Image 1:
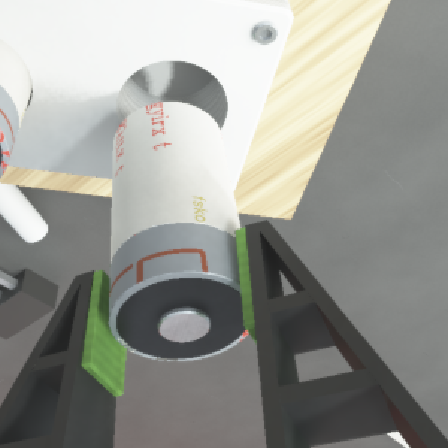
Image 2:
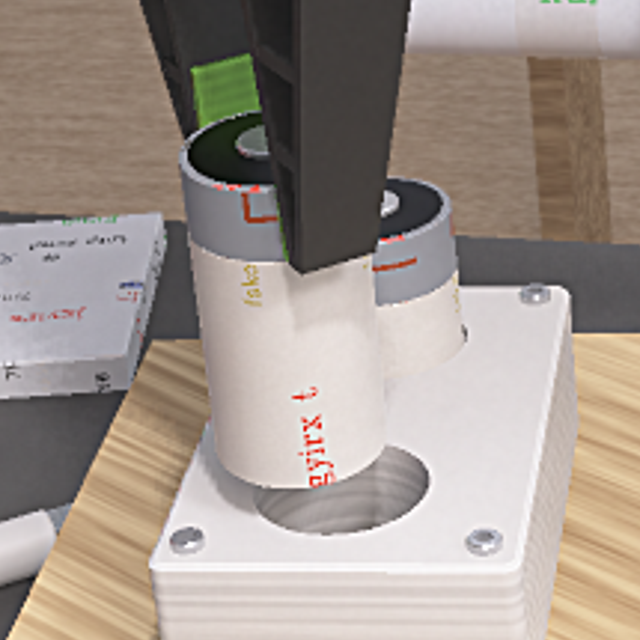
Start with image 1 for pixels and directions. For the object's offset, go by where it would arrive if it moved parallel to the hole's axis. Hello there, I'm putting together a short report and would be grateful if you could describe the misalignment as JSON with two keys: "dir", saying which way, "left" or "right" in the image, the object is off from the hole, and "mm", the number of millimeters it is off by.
{"dir": "left", "mm": 1.1}
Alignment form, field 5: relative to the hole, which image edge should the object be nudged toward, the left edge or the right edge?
Right edge
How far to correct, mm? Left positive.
-1.1 mm
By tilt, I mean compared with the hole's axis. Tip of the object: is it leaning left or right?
Left.
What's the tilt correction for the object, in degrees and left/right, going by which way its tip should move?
3.3° right
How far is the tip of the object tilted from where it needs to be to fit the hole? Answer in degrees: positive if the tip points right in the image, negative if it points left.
-3.3°
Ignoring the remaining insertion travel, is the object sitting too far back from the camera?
Yes.
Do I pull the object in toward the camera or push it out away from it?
Pull it in toward the camera, 5.2 mm.
